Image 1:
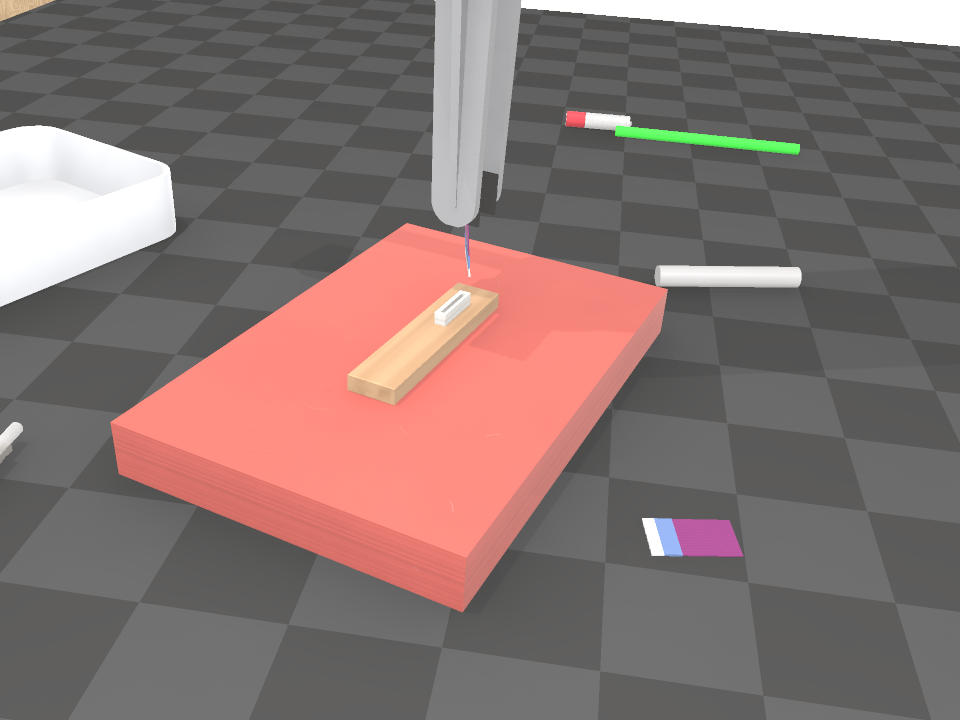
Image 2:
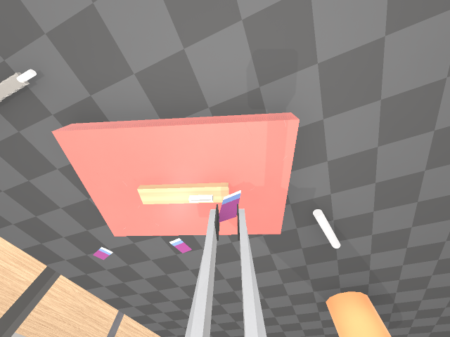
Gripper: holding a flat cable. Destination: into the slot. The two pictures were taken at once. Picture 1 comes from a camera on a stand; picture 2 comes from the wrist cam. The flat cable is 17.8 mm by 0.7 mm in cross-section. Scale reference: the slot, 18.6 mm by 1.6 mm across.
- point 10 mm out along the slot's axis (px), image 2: [198, 208]
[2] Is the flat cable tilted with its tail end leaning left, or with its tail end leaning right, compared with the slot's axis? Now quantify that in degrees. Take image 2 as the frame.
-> 9.2° left
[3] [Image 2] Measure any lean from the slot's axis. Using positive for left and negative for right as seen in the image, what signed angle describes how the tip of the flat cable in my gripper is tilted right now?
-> -9.2°
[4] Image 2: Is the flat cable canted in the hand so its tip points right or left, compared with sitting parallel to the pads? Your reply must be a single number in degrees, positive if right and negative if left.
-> 9.3
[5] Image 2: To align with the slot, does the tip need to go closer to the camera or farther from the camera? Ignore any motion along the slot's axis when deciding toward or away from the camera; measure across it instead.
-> farther
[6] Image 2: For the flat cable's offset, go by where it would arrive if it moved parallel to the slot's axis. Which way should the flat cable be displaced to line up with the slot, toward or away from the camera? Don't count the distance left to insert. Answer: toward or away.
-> away
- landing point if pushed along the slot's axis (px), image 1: [467, 269]
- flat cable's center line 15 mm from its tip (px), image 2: [229, 205]
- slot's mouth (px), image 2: [200, 200]
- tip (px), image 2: [232, 193]
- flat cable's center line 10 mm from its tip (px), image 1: [467, 244]
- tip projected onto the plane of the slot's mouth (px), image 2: [232, 192]
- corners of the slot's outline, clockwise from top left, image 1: [440, 311], [462, 292], [465, 293], [443, 312]
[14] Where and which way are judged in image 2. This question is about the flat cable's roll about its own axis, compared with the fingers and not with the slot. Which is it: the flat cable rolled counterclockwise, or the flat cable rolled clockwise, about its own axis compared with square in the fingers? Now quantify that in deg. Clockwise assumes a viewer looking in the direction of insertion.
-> 31.3° counterclockwise
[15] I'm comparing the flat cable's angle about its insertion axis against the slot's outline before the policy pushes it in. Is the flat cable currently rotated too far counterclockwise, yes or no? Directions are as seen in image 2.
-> Yes.
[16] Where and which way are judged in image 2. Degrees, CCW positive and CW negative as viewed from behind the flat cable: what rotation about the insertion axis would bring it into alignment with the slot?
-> -31.3°
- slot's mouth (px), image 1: [453, 302]
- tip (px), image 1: [467, 264]
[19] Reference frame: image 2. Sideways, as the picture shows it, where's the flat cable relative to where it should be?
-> Too far right
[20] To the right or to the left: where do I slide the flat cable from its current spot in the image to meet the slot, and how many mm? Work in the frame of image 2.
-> To the left, 27.5 mm
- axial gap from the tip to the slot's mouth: 2.1 mm
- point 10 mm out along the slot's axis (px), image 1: [454, 279]
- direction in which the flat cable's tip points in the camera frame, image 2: [0.19, -0.52, 0.83]
